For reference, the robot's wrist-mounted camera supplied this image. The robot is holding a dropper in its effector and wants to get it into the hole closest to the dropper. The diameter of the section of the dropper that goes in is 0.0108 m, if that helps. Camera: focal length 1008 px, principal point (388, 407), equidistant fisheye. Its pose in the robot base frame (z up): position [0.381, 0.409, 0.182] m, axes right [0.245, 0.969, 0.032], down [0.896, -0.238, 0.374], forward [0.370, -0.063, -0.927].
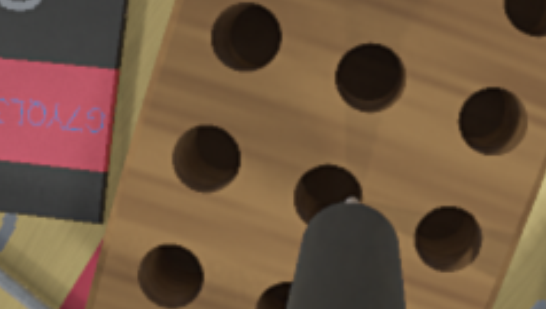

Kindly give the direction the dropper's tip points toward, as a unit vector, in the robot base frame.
[-0.06, 0.03, -1.00]
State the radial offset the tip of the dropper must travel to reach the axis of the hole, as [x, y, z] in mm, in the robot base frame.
[-2.0, -3.9, 0.0]
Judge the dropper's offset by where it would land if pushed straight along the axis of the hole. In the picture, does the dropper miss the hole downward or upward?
It misses downward in the picture.
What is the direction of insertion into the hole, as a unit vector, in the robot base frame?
[0.00, 0.00, -1.00]
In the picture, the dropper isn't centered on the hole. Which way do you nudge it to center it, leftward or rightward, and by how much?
Leftward, 4.2 mm
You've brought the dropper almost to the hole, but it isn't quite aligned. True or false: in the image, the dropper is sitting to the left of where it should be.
False
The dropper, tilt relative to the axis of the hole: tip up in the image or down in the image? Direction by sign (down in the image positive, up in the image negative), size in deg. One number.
-3.6
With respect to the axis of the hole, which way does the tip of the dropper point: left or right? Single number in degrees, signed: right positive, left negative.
0.6
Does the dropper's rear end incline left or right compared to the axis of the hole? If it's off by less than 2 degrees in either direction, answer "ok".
ok
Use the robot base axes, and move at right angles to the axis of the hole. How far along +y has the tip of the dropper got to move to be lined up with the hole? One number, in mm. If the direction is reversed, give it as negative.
-3.9
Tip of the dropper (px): (352, 203)
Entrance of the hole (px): (328, 198)
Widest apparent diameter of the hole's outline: 70 px
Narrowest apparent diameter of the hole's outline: 68 px
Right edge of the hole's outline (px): (363, 198)
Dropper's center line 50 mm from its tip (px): (347, 298)
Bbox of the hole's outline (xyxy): [293, 164, 363, 232]
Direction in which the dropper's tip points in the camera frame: [-0.02, -0.43, 0.90]
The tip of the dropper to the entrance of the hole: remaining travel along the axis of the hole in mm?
Hard to tell when looking along the axis: about 0 to 4 mm. A look from the side would settle it.
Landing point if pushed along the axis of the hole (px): (352, 203)
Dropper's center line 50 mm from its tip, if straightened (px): (351, 274)
